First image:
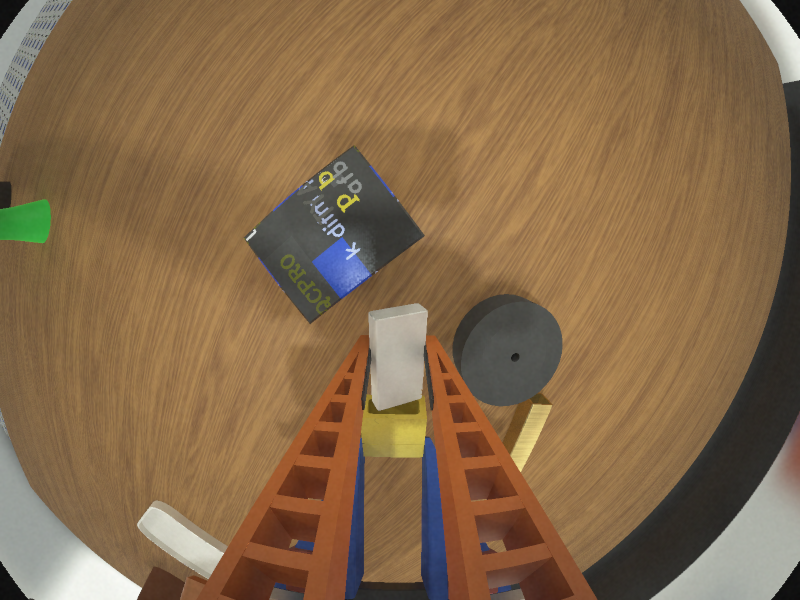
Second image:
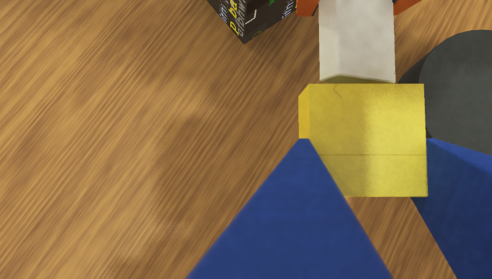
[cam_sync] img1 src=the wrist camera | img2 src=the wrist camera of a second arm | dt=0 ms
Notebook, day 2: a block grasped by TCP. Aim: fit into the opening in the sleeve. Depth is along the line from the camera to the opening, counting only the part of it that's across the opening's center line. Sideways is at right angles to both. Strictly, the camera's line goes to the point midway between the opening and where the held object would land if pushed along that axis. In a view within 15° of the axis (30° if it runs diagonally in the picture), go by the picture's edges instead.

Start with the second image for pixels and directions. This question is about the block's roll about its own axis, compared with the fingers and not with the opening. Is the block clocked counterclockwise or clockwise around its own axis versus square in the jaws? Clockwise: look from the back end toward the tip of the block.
Counterclockwise

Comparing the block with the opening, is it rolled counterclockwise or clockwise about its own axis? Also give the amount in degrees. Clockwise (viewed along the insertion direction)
Counterclockwise, 24.6°

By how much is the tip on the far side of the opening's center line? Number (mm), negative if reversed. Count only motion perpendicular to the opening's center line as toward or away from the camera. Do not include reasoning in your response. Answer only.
1.9

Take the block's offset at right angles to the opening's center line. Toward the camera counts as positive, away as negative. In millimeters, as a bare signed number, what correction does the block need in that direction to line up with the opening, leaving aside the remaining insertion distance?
1.9

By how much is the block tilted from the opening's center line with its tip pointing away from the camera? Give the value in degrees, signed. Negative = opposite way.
0.0
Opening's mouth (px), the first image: (393, 406)
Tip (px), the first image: (397, 399)
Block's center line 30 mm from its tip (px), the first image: (398, 331)
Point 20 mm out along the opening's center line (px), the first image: (393, 364)
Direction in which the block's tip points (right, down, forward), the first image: [-0.02, 0.92, 0.38]
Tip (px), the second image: (358, 82)
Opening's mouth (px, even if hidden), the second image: (355, 90)
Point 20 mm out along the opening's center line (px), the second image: (353, 8)
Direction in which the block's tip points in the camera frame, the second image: [0.00, 1.00, -0.06]
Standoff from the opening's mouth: 2.3 mm
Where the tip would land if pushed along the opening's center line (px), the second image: (358, 92)
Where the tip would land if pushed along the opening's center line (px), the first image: (396, 403)

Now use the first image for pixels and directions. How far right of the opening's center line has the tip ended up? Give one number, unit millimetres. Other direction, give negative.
1.3

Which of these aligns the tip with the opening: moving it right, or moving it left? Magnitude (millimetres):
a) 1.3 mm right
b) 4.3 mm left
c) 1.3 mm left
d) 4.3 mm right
c
